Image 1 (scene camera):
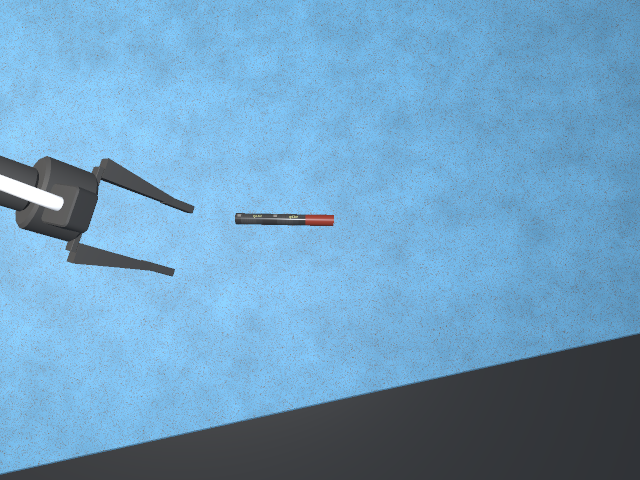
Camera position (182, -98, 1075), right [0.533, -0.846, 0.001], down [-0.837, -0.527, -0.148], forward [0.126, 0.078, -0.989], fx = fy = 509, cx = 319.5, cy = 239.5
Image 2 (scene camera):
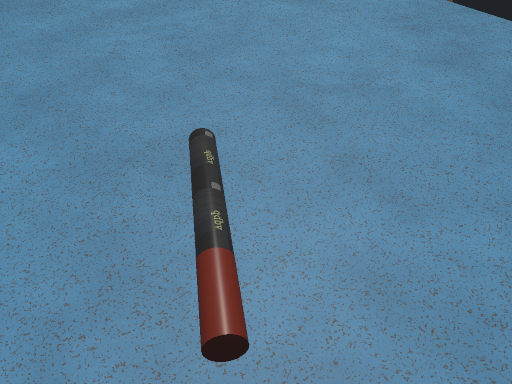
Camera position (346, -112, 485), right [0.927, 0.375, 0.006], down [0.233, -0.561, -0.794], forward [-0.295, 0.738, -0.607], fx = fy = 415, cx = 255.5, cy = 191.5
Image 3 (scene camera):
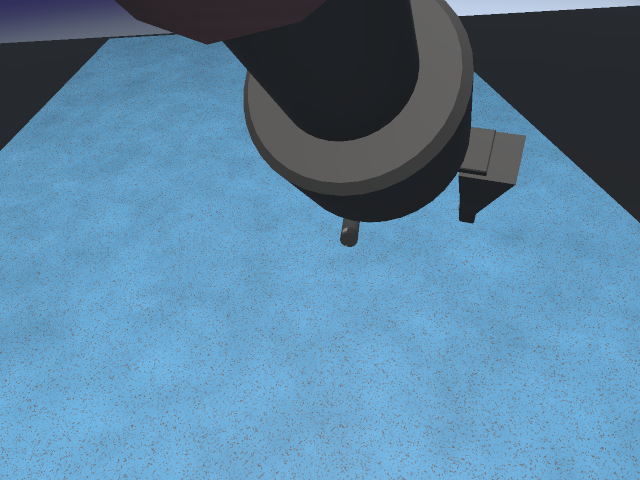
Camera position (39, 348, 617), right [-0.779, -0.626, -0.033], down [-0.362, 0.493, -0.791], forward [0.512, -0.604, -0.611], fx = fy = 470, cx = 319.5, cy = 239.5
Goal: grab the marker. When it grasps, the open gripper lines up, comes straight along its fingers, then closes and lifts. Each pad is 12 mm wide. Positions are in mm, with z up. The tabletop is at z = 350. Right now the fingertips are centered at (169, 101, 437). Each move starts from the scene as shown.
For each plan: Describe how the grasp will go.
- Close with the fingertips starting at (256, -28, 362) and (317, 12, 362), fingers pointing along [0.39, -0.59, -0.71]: It's held firmly, and lifts cleanly.
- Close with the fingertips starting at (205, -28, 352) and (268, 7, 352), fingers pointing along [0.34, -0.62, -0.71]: A finger hits the marker on the way in.
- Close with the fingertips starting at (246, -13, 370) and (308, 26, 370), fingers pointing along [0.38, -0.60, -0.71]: It slips out as the fingers close.
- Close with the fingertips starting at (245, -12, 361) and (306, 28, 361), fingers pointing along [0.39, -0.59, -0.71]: It's held firmly, and lifts cleanly.
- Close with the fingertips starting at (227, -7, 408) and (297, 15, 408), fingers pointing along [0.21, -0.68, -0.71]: The fingers miss it, and close on air.
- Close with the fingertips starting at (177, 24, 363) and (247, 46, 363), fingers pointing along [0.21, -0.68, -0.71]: A finger hits the marker on the way in.
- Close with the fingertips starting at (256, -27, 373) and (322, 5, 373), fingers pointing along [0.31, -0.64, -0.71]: The fingers miss it, and close on air.
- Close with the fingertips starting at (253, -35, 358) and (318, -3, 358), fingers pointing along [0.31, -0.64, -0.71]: It's held firmly, and lifts cleanly.
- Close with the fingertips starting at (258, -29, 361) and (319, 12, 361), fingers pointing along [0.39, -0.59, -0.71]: It's held firmly, and lifts cleanly.
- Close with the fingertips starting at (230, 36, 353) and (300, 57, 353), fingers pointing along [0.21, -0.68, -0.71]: A finger hits the table on the way in.
